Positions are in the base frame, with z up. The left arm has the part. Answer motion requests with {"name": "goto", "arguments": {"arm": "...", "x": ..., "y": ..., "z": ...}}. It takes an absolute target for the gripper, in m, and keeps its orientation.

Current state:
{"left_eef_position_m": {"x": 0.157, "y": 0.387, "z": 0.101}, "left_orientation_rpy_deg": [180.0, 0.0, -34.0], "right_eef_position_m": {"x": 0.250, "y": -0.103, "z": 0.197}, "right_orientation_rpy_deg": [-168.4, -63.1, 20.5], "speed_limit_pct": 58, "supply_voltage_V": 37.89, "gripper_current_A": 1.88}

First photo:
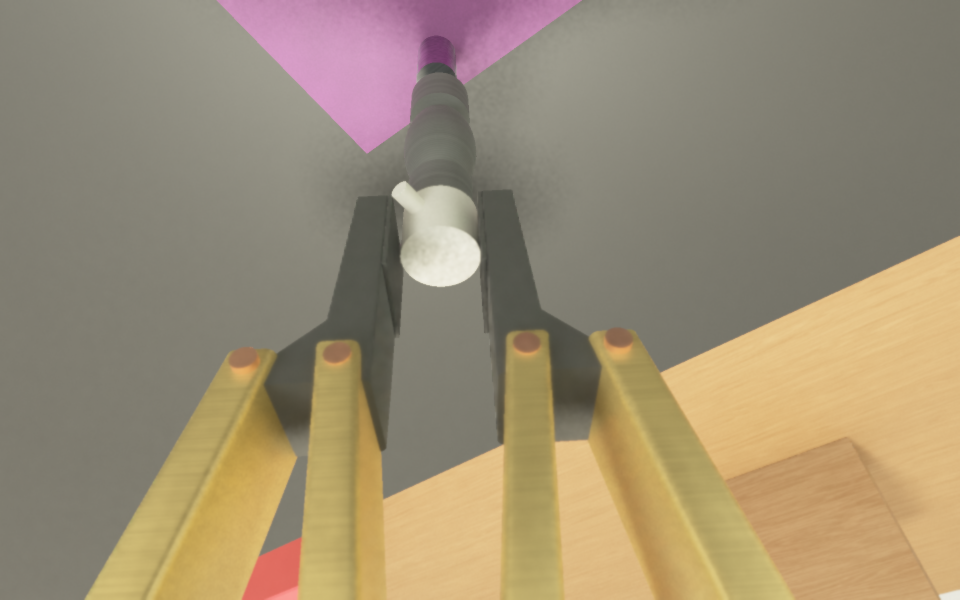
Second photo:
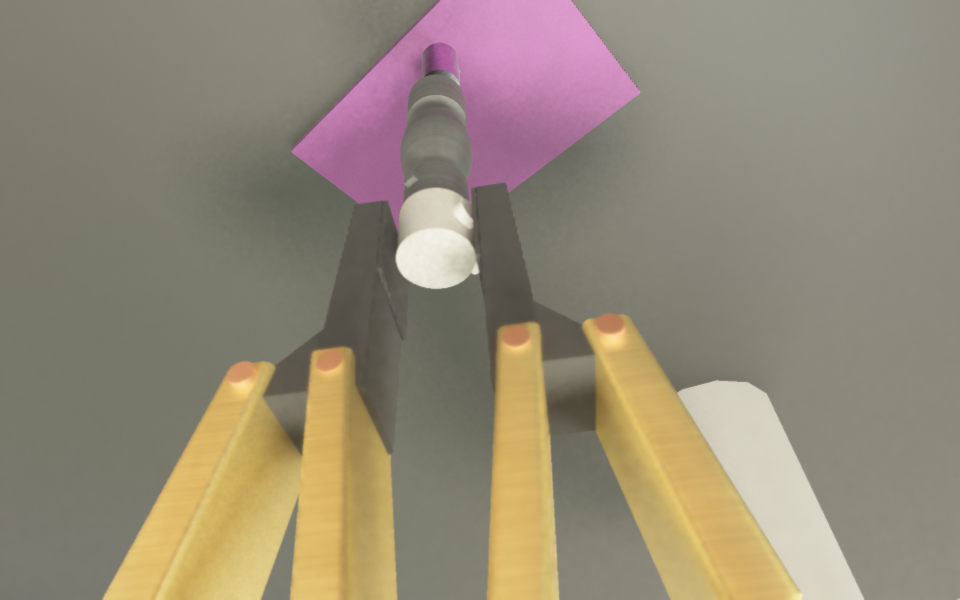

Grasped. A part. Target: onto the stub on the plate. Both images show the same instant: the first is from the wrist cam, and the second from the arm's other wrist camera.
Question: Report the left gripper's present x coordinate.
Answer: 0.157
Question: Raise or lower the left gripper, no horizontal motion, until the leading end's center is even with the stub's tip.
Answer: {"name": "goto", "arguments": {"arm": "left", "x": 0.157, "y": 0.387, "z": 0.091}}
